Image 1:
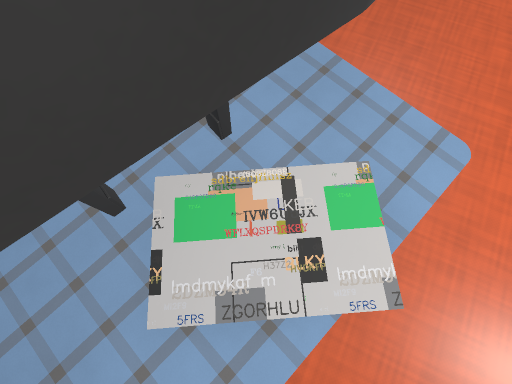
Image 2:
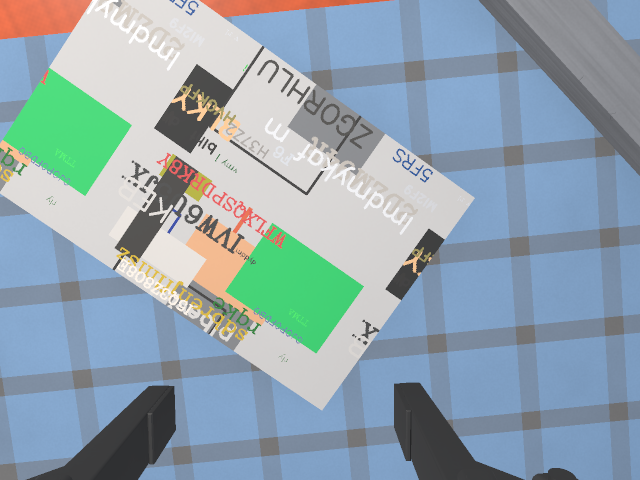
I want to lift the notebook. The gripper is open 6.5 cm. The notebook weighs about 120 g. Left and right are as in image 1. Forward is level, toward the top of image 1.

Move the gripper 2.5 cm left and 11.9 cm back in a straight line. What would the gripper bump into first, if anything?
Nothing
